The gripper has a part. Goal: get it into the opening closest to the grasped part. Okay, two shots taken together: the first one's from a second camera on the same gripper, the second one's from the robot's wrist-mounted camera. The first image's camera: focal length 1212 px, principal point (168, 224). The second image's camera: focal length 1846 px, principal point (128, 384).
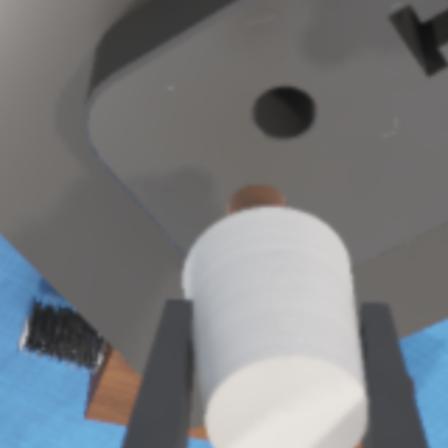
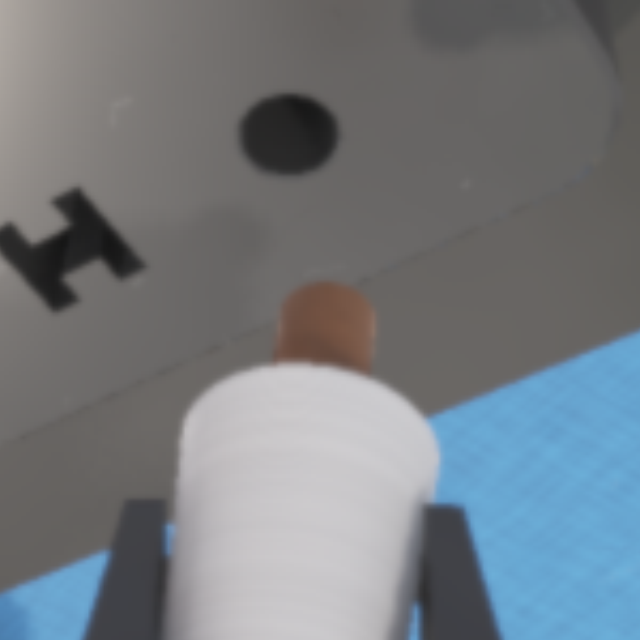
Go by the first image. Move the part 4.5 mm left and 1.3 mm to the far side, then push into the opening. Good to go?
Not yet. That move goes the wrong way. Swing the part's back end 4 deg left and 5 deg to the far side, pivoting on its tip. Shift the part 4.5 mm right and 1.3 mm to the far side. Then push it straight in.
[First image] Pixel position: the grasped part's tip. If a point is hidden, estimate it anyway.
(256, 208)
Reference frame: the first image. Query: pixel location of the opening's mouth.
(284, 114)
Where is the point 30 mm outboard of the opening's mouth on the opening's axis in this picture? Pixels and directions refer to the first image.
(289, 234)
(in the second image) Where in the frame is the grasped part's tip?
(328, 314)
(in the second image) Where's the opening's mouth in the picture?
(289, 137)
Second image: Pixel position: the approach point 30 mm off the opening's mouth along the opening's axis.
(276, 334)
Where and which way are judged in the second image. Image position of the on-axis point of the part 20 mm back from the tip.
(305, 485)
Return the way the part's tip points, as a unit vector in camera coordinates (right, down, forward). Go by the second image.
[0.17, -0.73, 0.66]
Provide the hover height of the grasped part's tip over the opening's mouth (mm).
25.7 mm
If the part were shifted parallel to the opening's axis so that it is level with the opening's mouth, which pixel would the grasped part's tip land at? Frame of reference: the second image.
(334, 148)
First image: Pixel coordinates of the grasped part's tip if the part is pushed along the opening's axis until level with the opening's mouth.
(255, 108)
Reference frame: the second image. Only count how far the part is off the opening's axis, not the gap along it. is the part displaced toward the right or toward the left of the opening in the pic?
toward the right
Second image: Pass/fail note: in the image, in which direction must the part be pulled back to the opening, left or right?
Left
